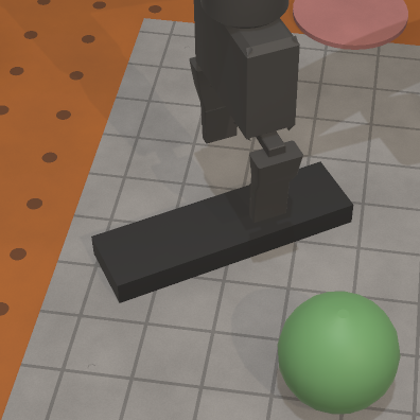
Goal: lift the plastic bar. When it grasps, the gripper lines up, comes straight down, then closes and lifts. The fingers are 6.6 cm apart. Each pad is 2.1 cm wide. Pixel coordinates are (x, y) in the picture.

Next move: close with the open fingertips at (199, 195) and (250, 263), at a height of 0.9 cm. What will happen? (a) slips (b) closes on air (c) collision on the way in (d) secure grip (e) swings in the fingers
d
